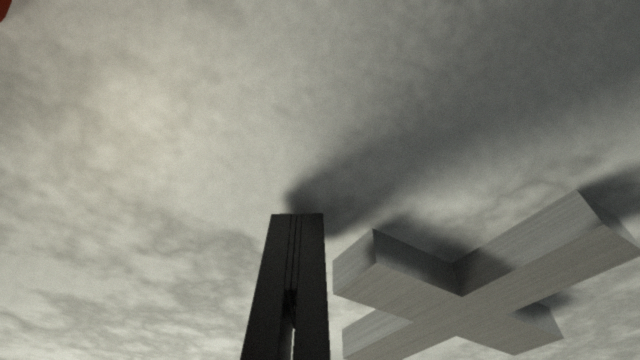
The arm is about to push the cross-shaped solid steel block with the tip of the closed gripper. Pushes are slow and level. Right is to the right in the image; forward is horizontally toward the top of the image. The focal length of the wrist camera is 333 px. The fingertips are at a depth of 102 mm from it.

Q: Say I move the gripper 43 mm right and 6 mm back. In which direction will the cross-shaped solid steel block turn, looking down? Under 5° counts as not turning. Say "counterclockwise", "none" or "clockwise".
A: clockwise

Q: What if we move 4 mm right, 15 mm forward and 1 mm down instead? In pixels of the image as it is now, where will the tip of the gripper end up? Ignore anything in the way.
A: (311, 200)
